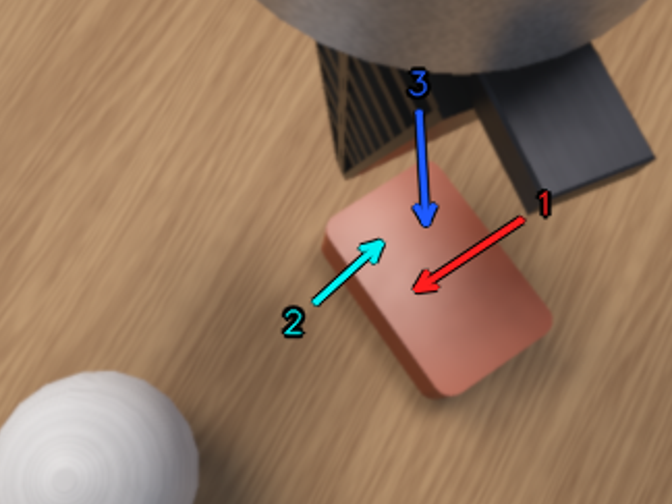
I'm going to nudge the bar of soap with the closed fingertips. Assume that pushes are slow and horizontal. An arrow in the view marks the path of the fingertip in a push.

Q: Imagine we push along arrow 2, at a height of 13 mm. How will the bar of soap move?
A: It slides, and turns clockwise by about 20° (seen from above).
